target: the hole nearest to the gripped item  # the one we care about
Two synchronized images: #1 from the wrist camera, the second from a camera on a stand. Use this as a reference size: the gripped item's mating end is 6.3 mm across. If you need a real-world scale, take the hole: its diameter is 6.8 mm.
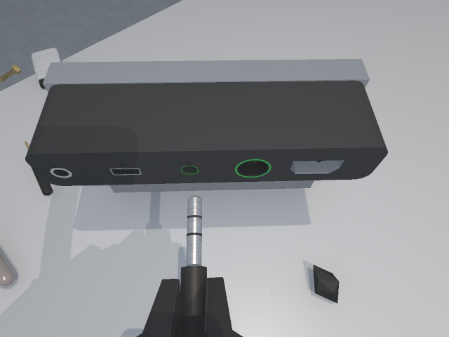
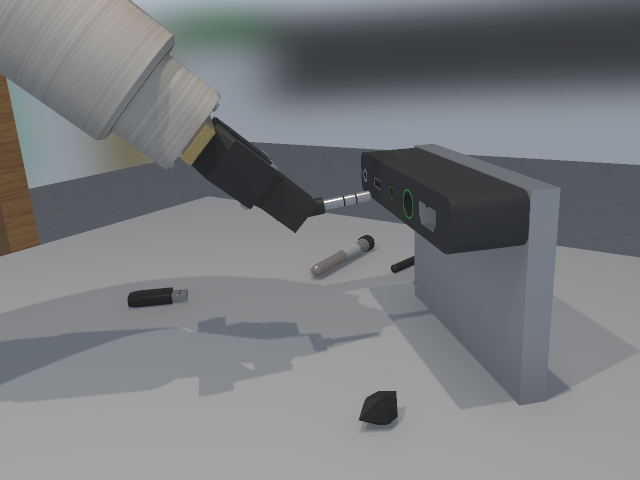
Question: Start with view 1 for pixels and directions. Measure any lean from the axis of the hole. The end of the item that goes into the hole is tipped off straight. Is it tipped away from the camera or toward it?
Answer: toward
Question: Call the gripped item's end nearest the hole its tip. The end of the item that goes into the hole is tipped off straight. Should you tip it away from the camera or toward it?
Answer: away
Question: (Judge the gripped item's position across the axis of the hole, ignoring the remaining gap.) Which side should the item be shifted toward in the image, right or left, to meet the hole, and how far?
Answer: Left, 2.6 mm
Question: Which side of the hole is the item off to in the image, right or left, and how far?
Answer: Right, 2.6 mm
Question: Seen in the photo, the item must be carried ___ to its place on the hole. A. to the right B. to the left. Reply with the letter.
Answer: B
